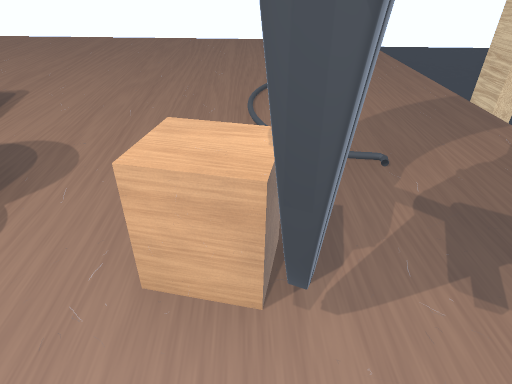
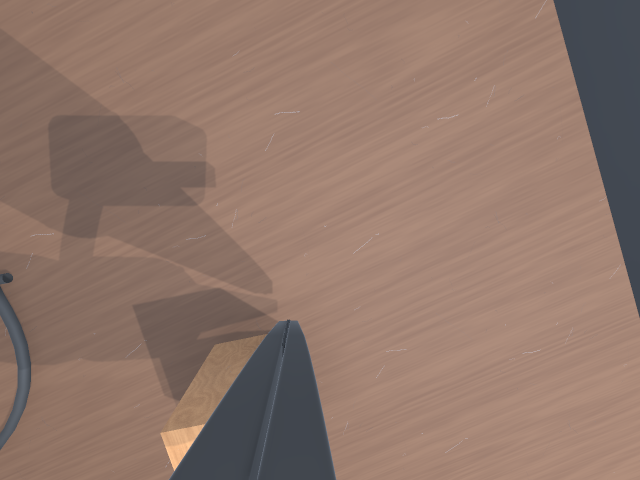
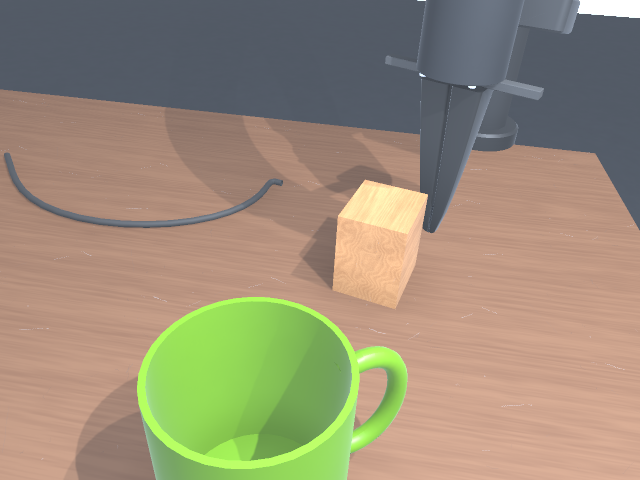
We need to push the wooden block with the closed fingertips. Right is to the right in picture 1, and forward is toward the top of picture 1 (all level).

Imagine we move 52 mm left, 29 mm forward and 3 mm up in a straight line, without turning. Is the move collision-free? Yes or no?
No
